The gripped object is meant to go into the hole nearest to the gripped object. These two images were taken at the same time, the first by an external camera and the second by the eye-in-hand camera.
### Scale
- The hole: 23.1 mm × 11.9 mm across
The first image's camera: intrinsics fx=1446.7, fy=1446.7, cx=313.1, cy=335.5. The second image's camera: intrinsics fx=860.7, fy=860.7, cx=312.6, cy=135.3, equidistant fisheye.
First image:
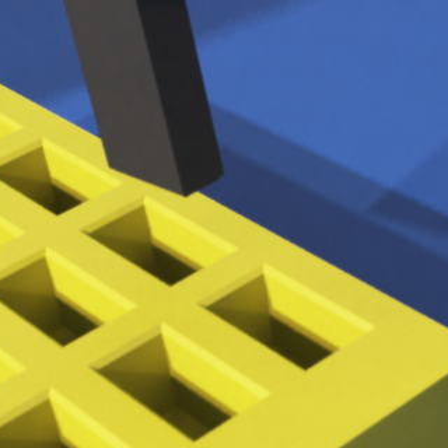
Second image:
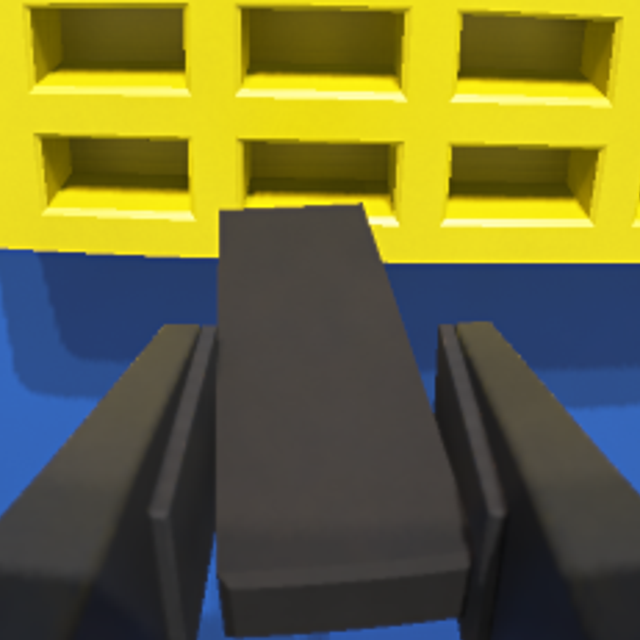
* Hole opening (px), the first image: (156, 239)
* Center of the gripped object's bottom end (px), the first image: (166, 176)
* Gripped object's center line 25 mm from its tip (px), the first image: (128, 23)
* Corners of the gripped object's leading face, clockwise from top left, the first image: (117, 171), (148, 155), (217, 180), (186, 197)
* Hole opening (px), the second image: (318, 182)
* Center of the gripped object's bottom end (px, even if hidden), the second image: (291, 230)
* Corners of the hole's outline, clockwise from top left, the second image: (241, 143), (398, 147), (394, 220), (242, 216)
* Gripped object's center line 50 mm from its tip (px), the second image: (330, 485)
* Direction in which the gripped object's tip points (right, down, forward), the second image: [-0.09, -0.35, 0.93]
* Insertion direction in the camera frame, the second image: [0.02, -0.35, 0.94]
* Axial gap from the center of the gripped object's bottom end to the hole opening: 12 mm
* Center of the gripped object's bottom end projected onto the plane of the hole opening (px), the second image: (294, 192)
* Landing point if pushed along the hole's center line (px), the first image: (178, 242)
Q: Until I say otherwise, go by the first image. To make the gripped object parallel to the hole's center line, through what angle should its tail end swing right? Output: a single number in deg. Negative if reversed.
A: +3.4
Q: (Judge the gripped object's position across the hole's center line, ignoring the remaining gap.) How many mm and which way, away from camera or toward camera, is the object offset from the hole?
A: 2 mm toward the camera.
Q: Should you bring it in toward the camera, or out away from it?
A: Out away from it
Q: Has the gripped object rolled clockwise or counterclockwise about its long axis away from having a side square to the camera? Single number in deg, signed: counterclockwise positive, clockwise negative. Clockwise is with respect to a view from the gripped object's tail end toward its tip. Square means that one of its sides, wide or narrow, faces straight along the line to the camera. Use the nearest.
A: +32.3
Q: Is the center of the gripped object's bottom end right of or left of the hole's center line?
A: Right
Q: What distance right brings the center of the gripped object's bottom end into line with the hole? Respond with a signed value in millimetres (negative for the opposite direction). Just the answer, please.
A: -3
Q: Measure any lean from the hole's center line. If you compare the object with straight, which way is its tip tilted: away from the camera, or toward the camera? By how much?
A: Toward the camera, 4.9 degrees
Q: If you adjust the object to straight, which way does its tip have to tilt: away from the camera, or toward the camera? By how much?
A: Away from the camera, 4.9 degrees
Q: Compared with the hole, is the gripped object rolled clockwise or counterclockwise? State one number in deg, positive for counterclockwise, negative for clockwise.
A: +1.8
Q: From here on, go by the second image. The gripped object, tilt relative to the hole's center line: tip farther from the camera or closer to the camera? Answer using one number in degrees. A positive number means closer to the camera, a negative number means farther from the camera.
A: -0.5
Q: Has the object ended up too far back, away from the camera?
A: Yes
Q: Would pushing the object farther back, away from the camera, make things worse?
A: Yes
